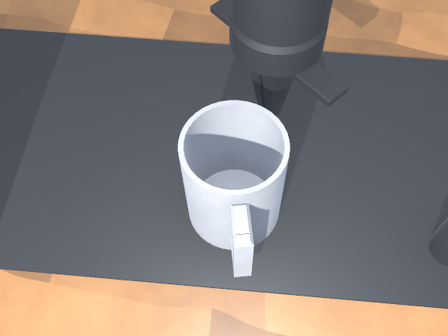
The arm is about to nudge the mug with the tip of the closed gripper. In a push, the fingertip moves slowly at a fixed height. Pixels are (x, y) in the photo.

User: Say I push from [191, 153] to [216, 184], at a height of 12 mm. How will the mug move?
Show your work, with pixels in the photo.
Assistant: In the photo, it goes mostly down.
The center of mass is at [234, 191]. Projected to the push's height, it's at [234, 208].
The push's line passes through the center of mass.
Pushing down, through the center of mass, slides it with almost no turn.
Answer: It slides along with almost no turn.
